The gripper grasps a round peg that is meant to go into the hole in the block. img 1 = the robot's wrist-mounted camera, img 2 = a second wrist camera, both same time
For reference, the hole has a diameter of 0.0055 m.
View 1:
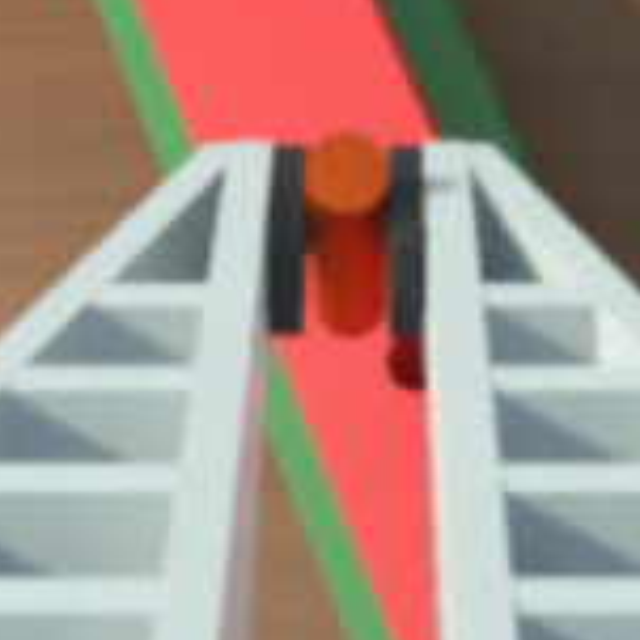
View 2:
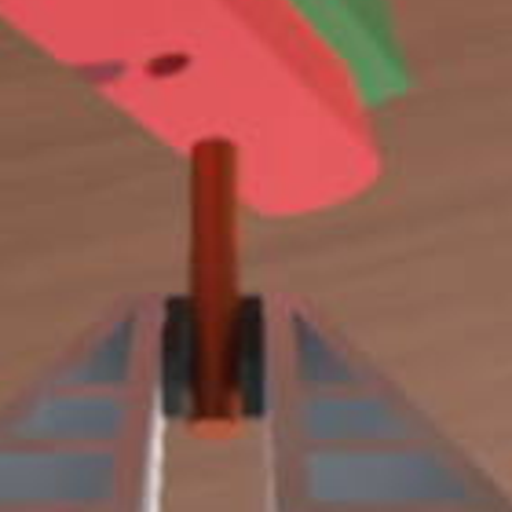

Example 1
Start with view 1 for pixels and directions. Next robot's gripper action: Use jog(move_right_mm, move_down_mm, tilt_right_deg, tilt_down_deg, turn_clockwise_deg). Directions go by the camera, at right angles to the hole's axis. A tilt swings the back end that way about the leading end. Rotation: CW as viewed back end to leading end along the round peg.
jog(2.5, 0.5, -15, -7, 0)
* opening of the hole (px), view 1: [420, 358]
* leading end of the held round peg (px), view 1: [350, 303]
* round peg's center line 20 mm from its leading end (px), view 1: [348, 226]
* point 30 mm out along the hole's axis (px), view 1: [308, 201]
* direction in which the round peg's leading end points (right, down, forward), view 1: [0.00, 0.29, 0.96]
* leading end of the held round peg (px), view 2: [214, 150]
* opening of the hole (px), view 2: [166, 65]
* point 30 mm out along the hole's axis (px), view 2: [240, 320]
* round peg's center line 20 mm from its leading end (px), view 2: [214, 319]
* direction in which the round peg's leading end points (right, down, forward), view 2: [0.00, -0.90, 0.44]
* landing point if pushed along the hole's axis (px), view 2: [189, 62]
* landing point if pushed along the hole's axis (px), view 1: [388, 355]
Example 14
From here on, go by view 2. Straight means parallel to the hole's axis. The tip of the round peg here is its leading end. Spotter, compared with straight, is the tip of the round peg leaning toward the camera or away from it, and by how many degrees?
Away from the camera, 9°
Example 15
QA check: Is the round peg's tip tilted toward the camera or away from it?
The tip is tilted 9° away from the camera.
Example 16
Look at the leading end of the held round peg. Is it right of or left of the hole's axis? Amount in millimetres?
2.4 mm right
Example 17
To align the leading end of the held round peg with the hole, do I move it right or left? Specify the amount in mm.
2.4 mm left
